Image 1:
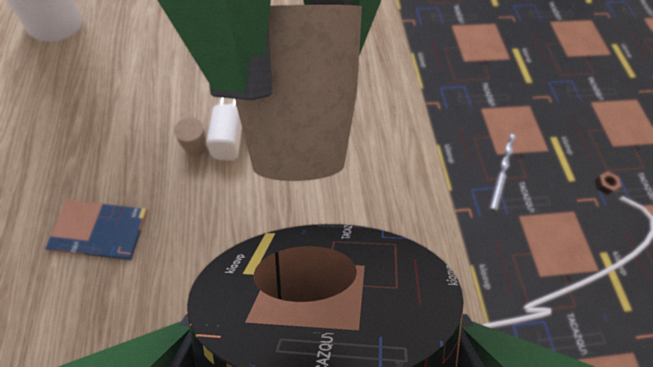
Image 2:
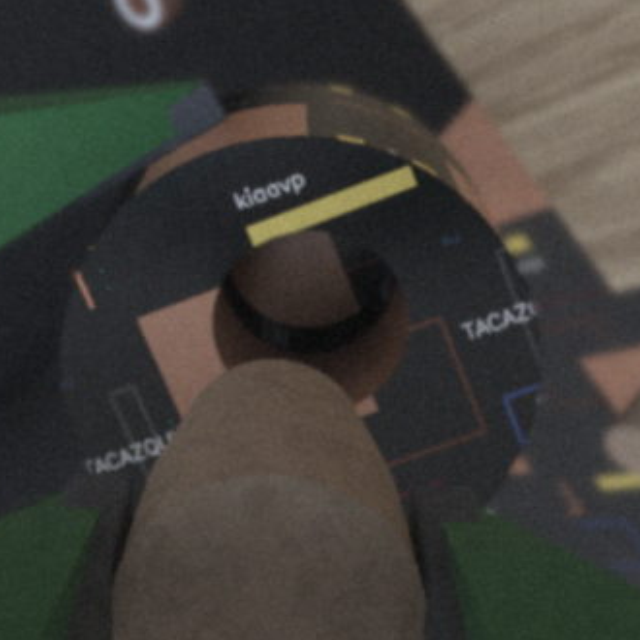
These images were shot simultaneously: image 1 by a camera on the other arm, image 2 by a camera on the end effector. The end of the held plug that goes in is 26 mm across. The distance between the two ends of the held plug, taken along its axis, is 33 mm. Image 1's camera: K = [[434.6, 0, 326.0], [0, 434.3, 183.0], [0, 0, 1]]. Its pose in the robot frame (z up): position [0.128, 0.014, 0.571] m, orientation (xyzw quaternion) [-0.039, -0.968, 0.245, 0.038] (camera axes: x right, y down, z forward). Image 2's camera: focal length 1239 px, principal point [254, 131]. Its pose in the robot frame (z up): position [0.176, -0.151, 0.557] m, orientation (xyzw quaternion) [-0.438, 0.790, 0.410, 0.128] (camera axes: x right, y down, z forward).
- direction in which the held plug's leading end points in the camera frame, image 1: [0.02, 0.94, 0.34]
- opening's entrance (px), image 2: [310, 324]
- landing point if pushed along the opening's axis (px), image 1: [304, 282]
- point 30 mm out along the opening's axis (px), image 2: [312, 422]
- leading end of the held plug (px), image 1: [298, 165]
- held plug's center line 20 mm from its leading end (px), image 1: [295, 74]
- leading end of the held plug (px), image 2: [273, 443]
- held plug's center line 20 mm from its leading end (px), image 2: [270, 539]
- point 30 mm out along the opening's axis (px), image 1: [300, 160]

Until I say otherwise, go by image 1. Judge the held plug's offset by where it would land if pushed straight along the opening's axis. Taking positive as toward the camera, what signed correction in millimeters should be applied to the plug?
-5 mm

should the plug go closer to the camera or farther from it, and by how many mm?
farther from the camera, 5 mm
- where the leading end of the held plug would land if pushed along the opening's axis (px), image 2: [277, 340]
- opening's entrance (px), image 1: [305, 271]
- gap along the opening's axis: 30 mm
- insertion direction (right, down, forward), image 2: [0.03, -0.22, 0.98]
